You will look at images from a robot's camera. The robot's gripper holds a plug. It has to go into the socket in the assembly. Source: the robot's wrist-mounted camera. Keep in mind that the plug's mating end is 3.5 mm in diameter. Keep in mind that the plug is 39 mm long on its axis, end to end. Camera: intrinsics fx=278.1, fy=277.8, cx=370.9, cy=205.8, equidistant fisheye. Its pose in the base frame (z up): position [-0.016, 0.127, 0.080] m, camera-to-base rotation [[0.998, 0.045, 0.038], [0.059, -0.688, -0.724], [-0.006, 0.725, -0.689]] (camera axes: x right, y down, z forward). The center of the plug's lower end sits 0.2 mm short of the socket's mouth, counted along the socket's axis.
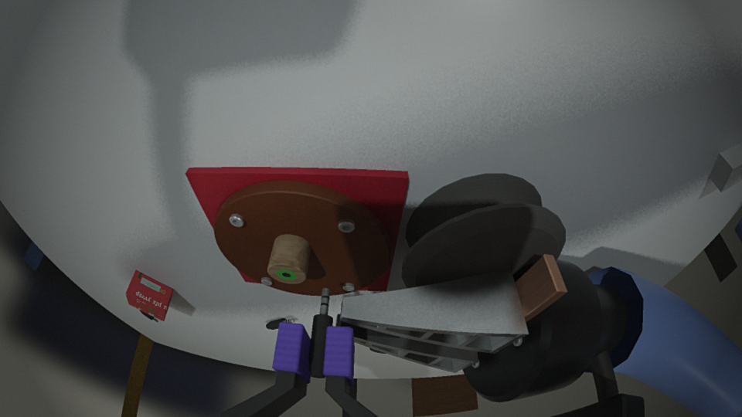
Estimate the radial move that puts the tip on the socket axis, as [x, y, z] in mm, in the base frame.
[-16.1, 10.0, 0.0]
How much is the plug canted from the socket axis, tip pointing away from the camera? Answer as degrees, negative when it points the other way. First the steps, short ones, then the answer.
If it were straight, the plug would be seen about 64° from end-on
It's seen about 62° from end-on
Its back end leans 64 - 62 = 2° nearer to the camera, so its tip points further from the camera
=> 2
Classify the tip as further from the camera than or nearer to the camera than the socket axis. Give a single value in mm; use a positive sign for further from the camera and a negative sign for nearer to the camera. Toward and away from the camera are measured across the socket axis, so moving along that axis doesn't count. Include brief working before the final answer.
Tip at (326, 289), socket at (286, 274)
Gap along the axis ≈ 0.2 mm
Pushed straight in, it lands at (326, 288)
Its miss has a component of 6.8 px further from the camera
Scale that way ≈ 1.04 px/mm
Offset = 6.8 / 1.04 = 6.5 mm
=> 6.5
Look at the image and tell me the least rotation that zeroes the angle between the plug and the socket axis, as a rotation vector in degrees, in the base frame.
[2, 0, 0]
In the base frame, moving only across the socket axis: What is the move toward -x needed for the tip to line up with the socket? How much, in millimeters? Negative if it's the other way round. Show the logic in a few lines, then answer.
Move to the right ≈ -17.8 mm, along [0.98, -0.20, 0.00]
Move further from the camera ≈ -6.6 mm, along [-0.20, -0.98, 0.00]
x: -17.8 × 0.98 + -6.6 × -0.2 = -16.1 mm
=> 16.1
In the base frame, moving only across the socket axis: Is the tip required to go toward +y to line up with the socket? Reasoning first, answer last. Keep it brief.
Move to the right ≈ -17.8 mm, along [0.98, -0.20, 0.00]
Move further from the camera ≈ -6.6 mm, along [-0.20, -0.98, 0.00]
y: -17.8 × -0.2 + -6.6 × -0.98 = 10.0 mm
=> Yes
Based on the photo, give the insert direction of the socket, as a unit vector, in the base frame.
[0.00, 0.00, -1.00]
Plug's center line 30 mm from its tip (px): (319, 354)
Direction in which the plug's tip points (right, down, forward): [0.01, -0.70, 0.72]
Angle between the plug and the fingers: 0°
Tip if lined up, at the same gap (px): (286, 275)
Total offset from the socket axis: 19.0 mm
